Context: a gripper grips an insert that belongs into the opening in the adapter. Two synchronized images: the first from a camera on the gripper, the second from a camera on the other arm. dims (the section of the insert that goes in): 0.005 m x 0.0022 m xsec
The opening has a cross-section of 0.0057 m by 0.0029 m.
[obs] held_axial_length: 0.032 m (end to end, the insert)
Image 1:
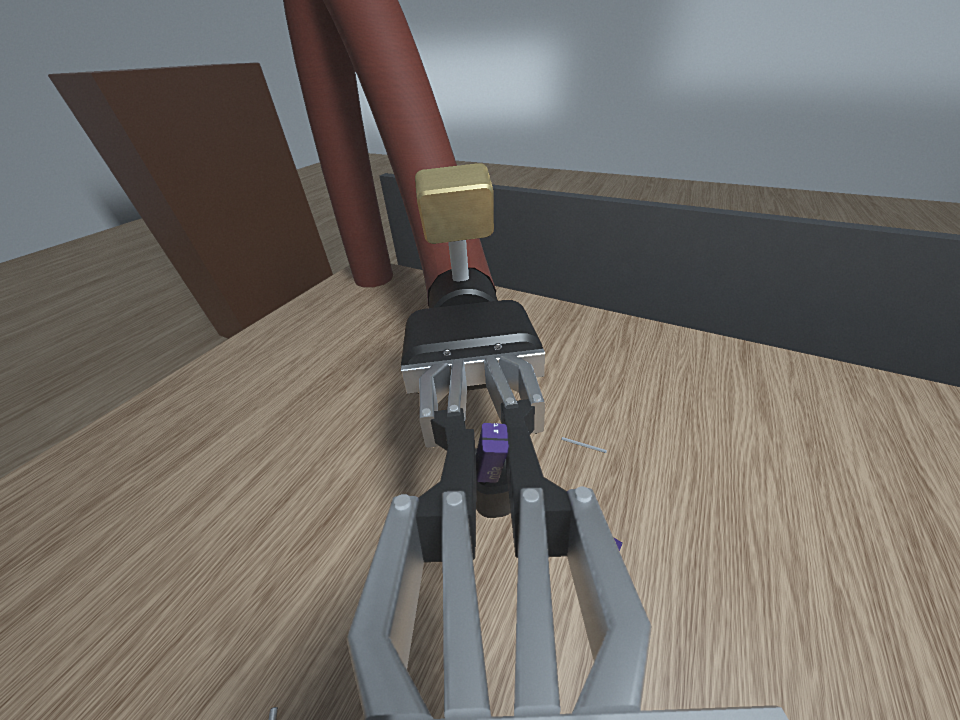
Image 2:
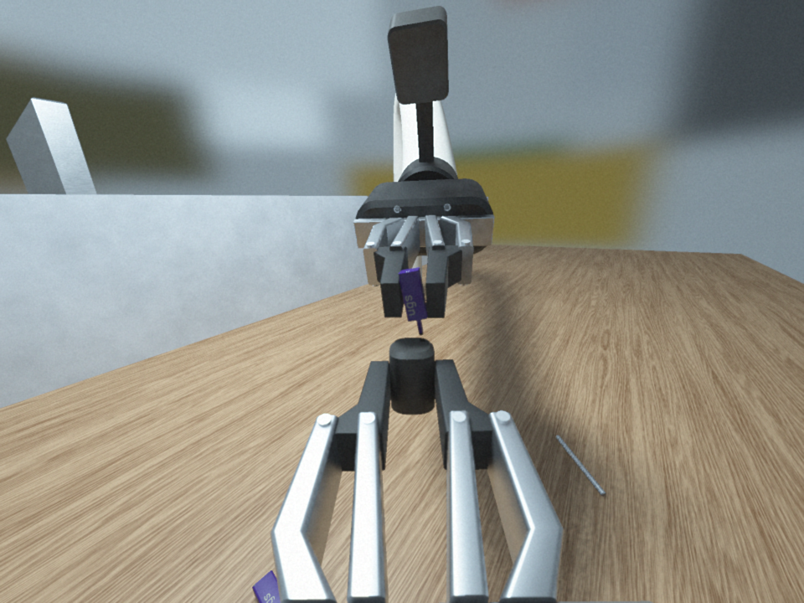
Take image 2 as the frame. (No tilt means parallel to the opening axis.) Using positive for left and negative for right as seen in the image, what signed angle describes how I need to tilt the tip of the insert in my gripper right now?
10°

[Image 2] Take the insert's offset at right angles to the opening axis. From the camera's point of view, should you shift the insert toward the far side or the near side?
The near side
